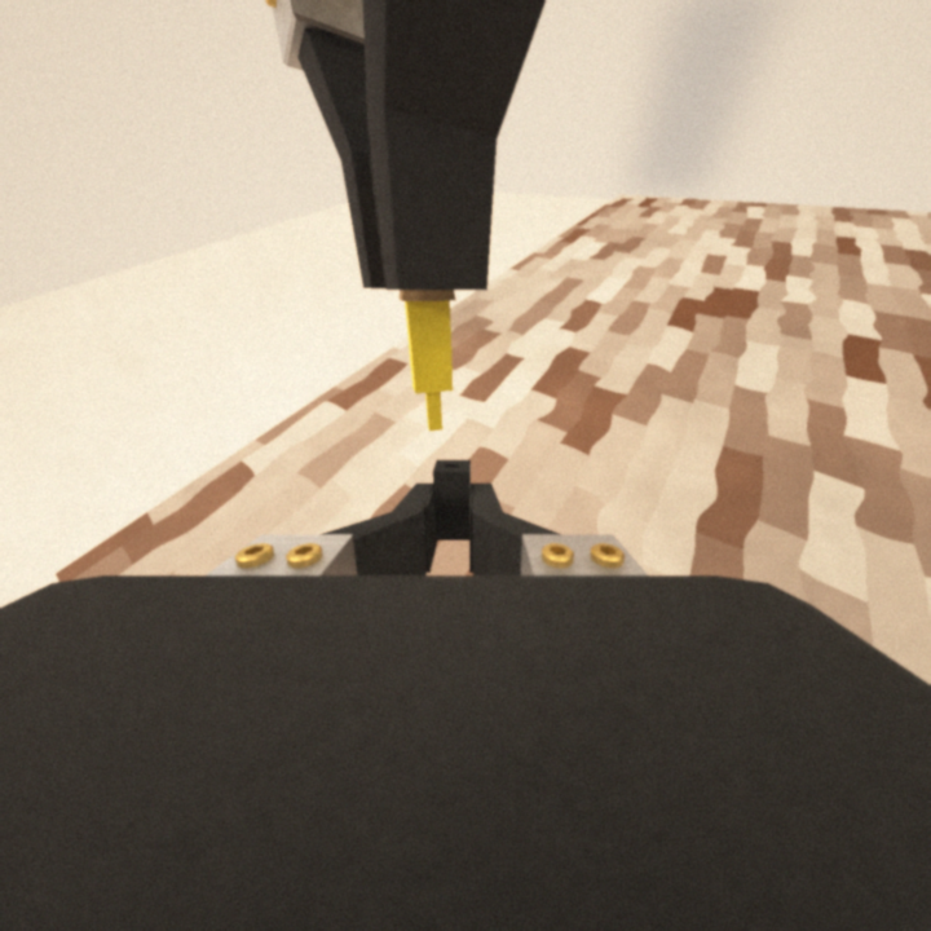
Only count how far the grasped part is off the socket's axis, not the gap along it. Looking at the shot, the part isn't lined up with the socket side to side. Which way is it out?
Left
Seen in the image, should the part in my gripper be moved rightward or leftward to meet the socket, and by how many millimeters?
Rightward, 4.4 mm
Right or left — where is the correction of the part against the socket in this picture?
Right
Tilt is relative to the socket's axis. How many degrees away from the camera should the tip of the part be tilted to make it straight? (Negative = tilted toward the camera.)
-8°
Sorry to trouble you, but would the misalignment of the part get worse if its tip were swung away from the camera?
Yes
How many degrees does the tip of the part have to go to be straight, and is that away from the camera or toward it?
8°, toward the camera
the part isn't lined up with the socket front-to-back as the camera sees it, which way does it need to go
back, away from the camera
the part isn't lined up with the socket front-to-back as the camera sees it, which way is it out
forward, toward the camera
